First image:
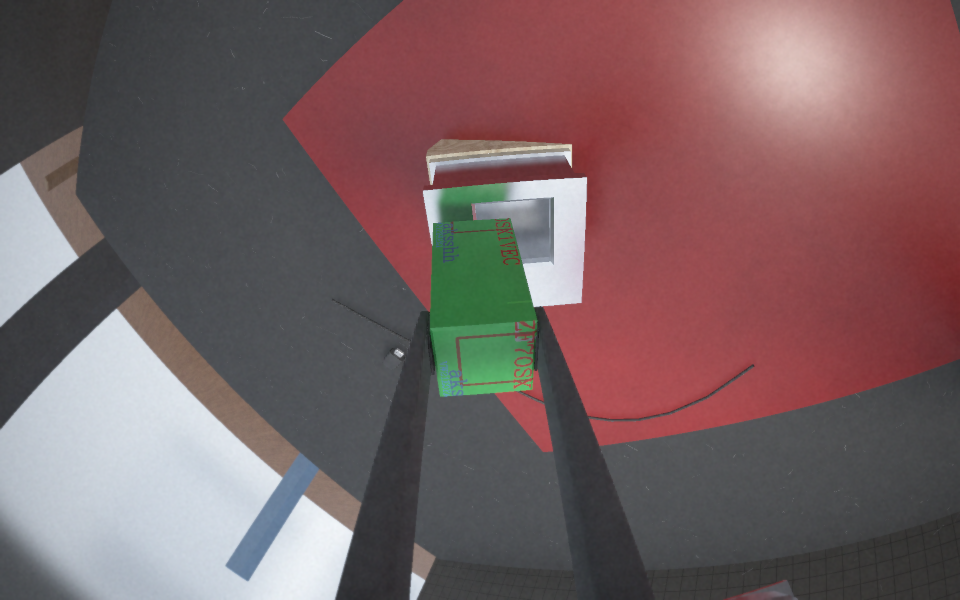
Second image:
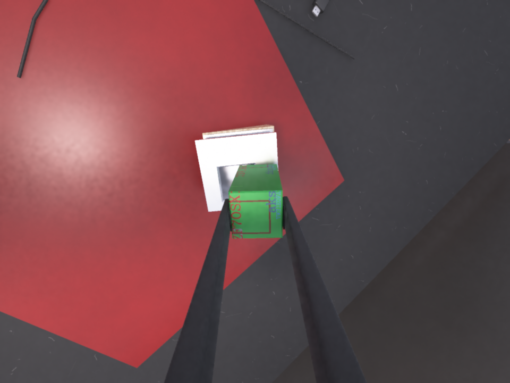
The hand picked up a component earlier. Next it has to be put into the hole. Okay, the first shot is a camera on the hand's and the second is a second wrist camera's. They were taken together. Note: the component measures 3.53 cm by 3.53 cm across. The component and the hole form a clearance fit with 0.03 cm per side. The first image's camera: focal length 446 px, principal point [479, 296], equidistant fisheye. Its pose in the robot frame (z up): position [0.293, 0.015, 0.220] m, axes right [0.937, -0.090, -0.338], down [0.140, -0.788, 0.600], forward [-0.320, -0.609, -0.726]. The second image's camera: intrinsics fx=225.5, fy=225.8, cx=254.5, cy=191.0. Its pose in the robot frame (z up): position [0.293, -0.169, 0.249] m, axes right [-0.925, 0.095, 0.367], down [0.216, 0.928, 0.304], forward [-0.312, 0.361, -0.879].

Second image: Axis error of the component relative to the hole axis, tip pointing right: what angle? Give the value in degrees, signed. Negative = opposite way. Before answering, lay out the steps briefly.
Tip at [258, 182]
50 mm back along its center line: [257, 202]
If it were straight, that would be at [260, 203]
The difference has a component of 3.1 px left
At about 1.3 px/mm, that's 3.1 / 1.3 = 2.4 mm
Its back end leans asin(2.4 / 50) = 3° that way, so its tip points right
Final answer: 3
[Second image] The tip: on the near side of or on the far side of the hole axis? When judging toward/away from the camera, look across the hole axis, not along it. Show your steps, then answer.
The second image: tip at [258, 182], hole at [238, 183]
The first image: tip at [473, 252], hole at [514, 235]
Let g be the gap along the axis, d the offset away from the second image's camera, and s the offset to the right in the second image
s ≈ 20.2 mm
In the second image it looks -4.5 mm out along the axis: 0.33 g + 0.93 d - 0.12 s = -4.5
In the first image it looks 4.2 mm out along the axis: 0.5 g - 0.83 d - 0.22 s = 4.2
Solving: g = 8.5 mm, d = -5.3 mm
Final answer: Near side
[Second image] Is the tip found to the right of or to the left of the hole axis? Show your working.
Tip at [258, 182], hole at [238, 183]
Gap along the axis ≈ 8.7 mm
Pushed straight in, it lands at [258, 179]
Its miss has a component of 20.0 px right
Scale that way ≈ 0.99 px/mm
Offset = 20.0 / 0.99 = 20.2 mm
Final answer: Right
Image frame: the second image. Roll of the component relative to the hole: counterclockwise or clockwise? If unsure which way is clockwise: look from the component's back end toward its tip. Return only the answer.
Clockwise
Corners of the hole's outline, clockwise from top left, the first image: [474, 206], [550, 200], [551, 263], [481, 268]
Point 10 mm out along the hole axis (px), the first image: [516, 246]
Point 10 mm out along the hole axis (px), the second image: [237, 186]
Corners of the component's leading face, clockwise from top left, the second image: [240, 165], [275, 164], [276, 197], [242, 198]
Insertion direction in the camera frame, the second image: [-0.01, -0.36, 0.93]
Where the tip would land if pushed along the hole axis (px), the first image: [473, 242]
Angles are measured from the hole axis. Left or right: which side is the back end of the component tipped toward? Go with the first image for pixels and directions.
Right
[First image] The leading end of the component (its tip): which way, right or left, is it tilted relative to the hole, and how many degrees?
Left, 3°
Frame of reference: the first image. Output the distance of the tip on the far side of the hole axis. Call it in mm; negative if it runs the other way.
1.7
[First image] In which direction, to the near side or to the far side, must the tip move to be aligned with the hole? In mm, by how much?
Near side, 1.7 mm
